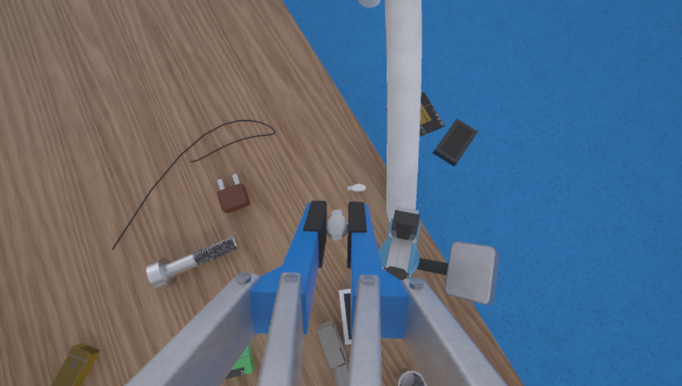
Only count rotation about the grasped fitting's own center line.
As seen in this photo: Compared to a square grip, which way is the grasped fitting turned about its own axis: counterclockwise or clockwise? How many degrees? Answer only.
Counterclockwise, 11°
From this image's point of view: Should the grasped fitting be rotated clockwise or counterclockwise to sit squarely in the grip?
Clockwise
